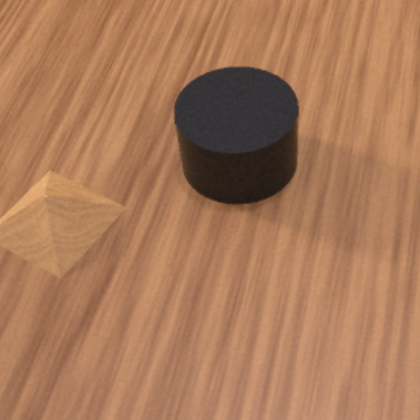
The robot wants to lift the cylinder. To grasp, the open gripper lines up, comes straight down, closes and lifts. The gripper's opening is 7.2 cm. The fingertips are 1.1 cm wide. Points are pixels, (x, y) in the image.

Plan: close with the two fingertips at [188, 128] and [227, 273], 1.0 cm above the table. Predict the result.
A finger hits the cylinder on the way in.
